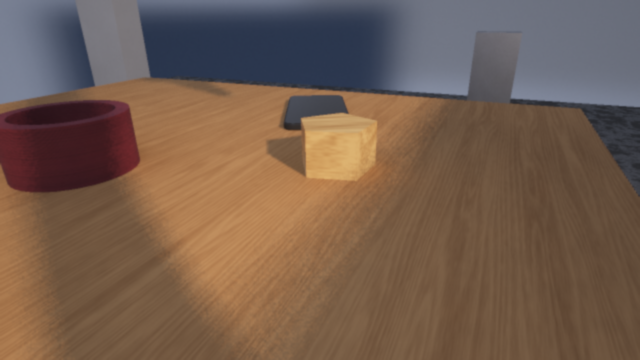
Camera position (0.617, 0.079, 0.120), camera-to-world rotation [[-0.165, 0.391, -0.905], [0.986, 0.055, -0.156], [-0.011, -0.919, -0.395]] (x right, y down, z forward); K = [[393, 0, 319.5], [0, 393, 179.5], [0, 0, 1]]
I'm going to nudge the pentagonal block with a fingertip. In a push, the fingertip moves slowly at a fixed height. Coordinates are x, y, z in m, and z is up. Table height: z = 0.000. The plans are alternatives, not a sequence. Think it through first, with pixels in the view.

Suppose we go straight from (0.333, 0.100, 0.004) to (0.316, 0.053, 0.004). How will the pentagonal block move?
Center of mass: (336, 145)
Path: (409, 175) to (350, 164)
The line of the push goes through the center of mass.
That leaves almost no lever to turn it.
Answer: It slides along with almost no turn.

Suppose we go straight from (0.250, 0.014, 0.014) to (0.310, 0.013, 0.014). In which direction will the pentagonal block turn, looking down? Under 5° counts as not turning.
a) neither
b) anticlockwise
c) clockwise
Center of mass: (336, 145)
Path: (317, 129) to (304, 148)
Looking along the push, its line passes 0.028 m right of the center of mass.
Pushing on the right turns it counterclockwise.
Answer: b

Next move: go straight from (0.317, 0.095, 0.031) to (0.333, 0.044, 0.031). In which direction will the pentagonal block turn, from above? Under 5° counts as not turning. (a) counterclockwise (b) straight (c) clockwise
Center of mass: (336, 145)
Path: (404, 135) to (336, 139)
Looking along the push, its line passes 0.021 m left of the center of mass.
Pushing on the left turns it clockwise.
Answer: c

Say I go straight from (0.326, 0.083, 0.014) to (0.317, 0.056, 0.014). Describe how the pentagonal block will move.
Center of mass: (336, 145)
Path: (387, 158) to (354, 153)
The line of the push goes through the center of mass.
That leaves almost no lever to turn it.
Answer: It slides along with almost no turn.

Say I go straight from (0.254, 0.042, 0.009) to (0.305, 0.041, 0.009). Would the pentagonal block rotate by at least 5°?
Center of mass: (336, 145)
Path: (345, 136) to (337, 154)
The line of the push goes through the center of mass.
That leaves almost no lever to turn it.
Answer: No.
